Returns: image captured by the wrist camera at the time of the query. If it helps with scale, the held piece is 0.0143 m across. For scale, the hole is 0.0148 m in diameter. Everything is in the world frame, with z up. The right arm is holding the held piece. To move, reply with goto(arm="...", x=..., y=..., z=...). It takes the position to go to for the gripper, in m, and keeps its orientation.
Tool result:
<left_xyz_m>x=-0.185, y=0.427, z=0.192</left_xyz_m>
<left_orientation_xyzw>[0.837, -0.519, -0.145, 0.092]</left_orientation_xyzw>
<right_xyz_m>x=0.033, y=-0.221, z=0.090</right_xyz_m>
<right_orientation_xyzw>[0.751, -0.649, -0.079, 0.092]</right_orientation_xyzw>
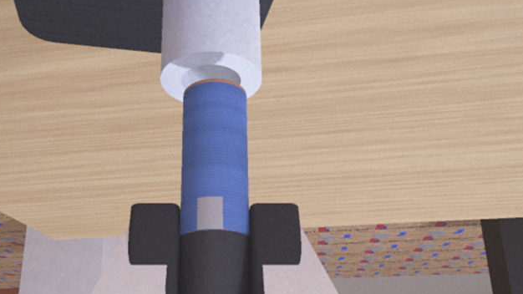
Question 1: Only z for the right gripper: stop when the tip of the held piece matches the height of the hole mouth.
goto(arm="right", x=0.033, y=-0.221, z=0.081)
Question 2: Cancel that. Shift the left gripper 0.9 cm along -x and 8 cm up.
goto(arm="left", x=-0.194, y=0.427, z=0.272)
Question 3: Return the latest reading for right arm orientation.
[0.751, -0.649, -0.079, 0.092]
